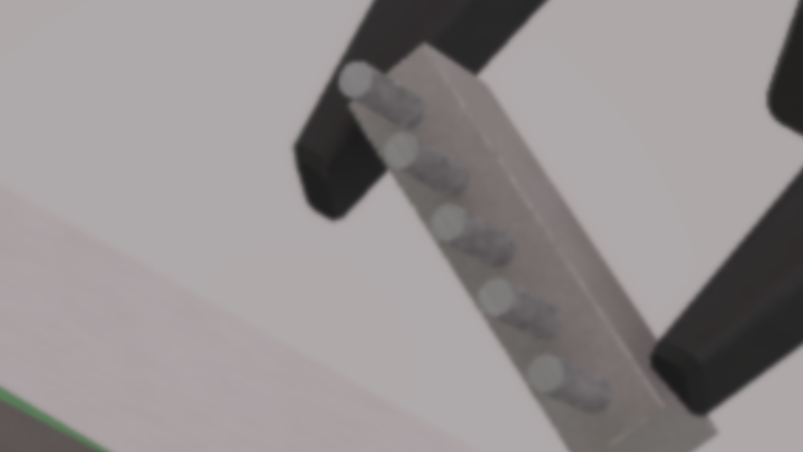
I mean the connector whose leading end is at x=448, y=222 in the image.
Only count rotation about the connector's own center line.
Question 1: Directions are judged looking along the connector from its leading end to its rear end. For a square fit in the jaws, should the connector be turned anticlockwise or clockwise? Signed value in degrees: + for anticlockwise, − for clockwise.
26

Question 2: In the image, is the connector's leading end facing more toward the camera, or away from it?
Toward
